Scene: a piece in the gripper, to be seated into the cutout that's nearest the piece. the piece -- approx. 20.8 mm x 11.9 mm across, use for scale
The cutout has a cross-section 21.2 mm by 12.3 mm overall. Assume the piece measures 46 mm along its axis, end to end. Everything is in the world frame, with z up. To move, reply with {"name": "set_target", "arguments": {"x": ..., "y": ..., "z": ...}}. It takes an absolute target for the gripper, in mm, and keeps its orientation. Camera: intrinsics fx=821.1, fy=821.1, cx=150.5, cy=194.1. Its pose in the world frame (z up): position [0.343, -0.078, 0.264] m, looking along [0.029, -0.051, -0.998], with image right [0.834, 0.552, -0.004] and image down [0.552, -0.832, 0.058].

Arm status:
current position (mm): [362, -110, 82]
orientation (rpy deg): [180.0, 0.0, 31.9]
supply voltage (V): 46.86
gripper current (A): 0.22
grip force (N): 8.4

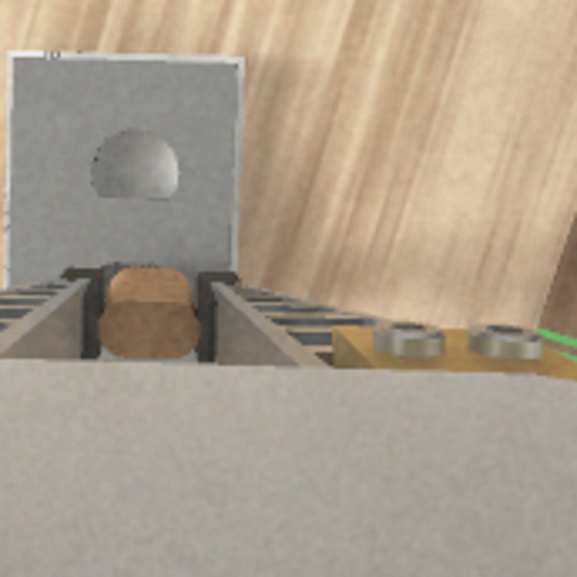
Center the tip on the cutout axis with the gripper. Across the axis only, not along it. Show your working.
Now at [362, -110, 82]
Move by [-4, -2, 0]
x: 362 - 4 = 358
y: -110 - 2 = -112
z: 82 + 0 = 82
Final answer: {"name": "set_target", "arguments": {"x": 358, "y": -112, "z": 82}}
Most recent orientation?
[180.0, 0.0, 31.9]
